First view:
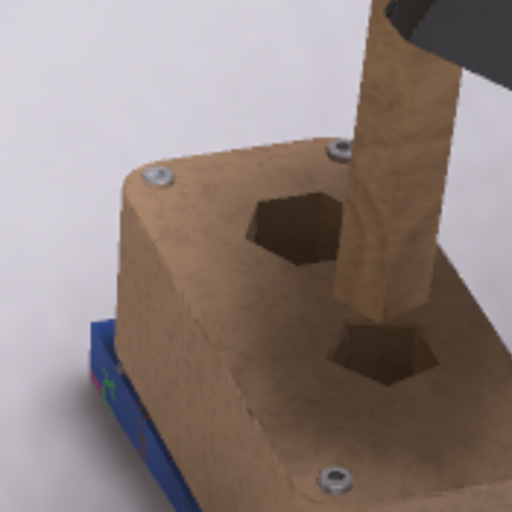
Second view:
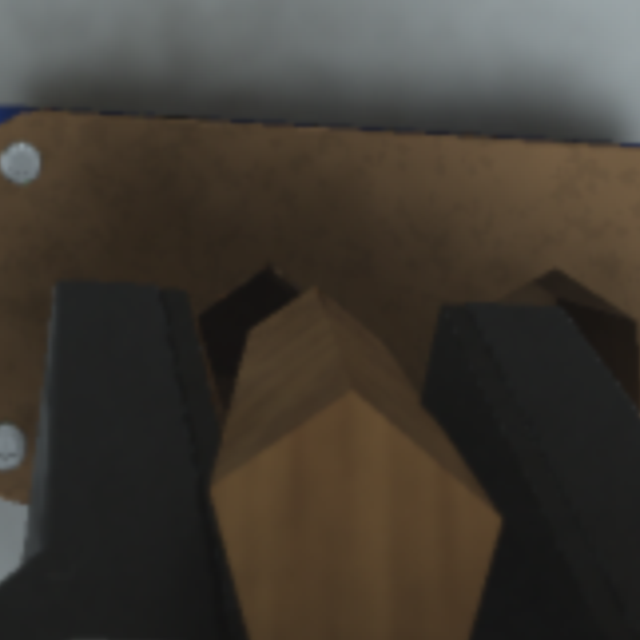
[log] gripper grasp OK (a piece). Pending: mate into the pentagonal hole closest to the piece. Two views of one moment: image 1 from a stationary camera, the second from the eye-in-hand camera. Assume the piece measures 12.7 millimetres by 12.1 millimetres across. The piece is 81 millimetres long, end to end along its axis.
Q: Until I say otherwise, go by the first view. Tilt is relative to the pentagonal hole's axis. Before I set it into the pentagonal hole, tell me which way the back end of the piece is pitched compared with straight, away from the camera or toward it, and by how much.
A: Toward the camera by 9.3°

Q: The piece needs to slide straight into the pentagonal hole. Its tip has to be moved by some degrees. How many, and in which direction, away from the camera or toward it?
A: 9.3 degrees, toward the camera.

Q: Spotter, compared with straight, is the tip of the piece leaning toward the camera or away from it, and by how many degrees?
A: Away from the camera, 9.3°

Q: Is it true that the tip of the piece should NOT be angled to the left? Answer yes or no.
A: yes

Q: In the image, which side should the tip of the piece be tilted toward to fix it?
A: Right

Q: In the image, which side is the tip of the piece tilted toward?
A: Left

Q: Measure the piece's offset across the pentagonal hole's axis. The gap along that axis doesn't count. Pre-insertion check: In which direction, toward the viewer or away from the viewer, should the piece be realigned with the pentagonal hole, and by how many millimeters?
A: Toward the viewer, 3.1 mm

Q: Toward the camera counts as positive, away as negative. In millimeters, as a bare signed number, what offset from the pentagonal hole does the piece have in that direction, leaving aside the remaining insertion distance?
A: -3.1

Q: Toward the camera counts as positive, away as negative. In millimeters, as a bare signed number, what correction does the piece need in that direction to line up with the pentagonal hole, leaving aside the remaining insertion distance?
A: 3.1

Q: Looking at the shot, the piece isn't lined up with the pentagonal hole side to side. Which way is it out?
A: Left
